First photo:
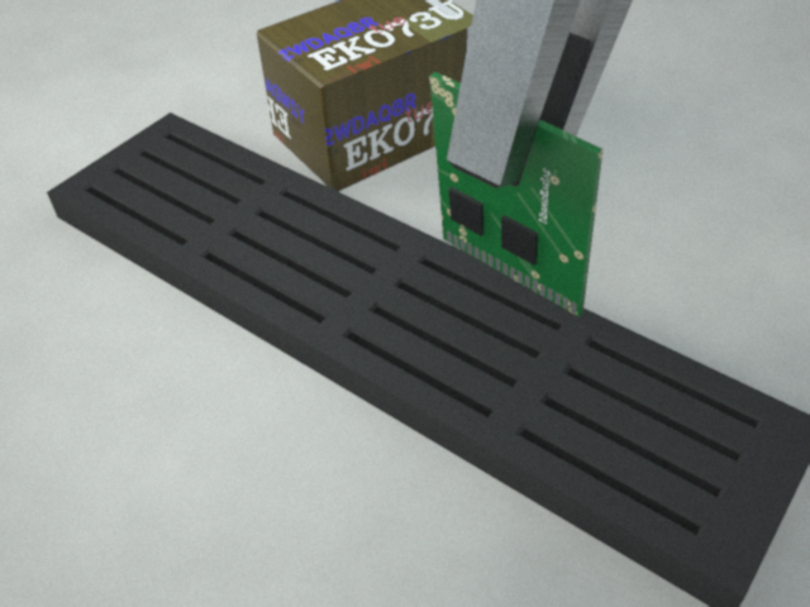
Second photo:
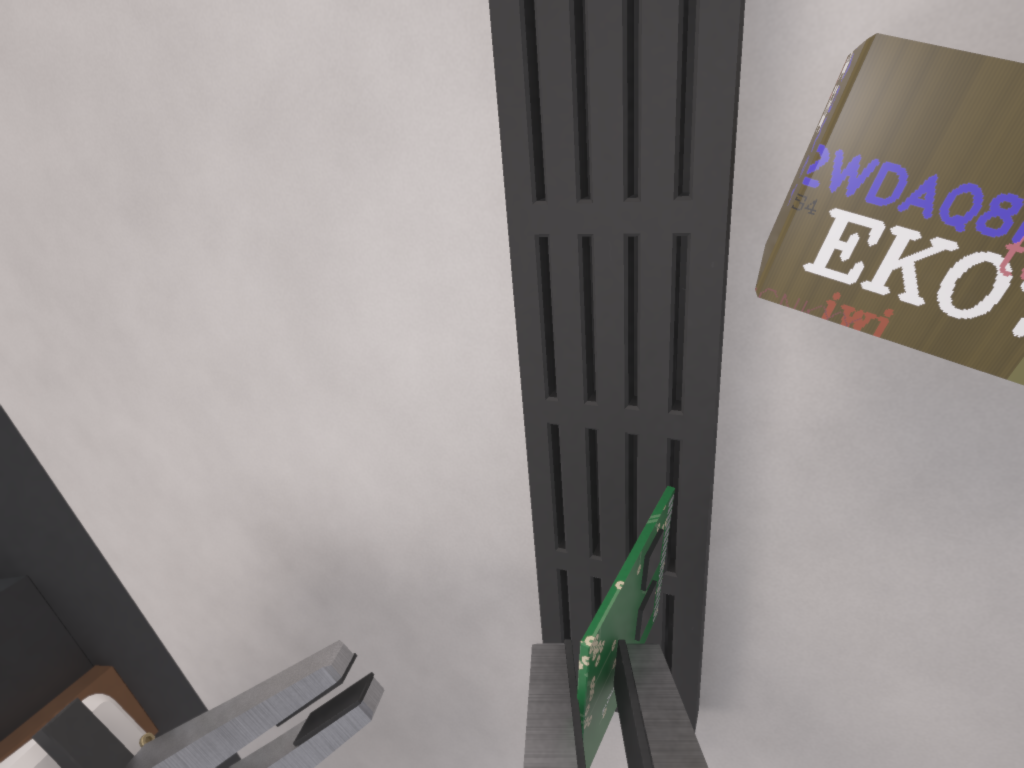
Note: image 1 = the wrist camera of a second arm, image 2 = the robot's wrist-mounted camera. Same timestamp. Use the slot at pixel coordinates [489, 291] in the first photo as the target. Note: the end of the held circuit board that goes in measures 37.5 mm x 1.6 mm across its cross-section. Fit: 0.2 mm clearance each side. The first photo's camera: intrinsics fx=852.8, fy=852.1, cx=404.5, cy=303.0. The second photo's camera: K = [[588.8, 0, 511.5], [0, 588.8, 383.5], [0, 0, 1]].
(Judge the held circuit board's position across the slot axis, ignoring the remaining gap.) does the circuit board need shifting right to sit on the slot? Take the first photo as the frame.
no

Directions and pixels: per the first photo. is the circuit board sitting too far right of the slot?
yes

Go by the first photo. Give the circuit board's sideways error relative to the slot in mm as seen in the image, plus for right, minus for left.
+5 mm

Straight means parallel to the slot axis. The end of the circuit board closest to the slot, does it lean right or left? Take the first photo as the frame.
It leans right.

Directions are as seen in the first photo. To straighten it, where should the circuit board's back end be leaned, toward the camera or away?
It should be leaned away from the camera.

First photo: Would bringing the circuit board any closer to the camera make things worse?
Yes

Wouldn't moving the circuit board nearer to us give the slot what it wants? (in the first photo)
No

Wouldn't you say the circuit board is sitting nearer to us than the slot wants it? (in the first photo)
Yes

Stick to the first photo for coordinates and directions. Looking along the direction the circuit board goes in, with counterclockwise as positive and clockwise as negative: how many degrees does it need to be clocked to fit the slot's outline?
5°

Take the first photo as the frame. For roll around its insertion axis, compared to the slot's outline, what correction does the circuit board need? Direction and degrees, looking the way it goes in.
Counterclockwise 5°

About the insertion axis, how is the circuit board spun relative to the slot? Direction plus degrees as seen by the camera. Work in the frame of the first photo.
CW 5°
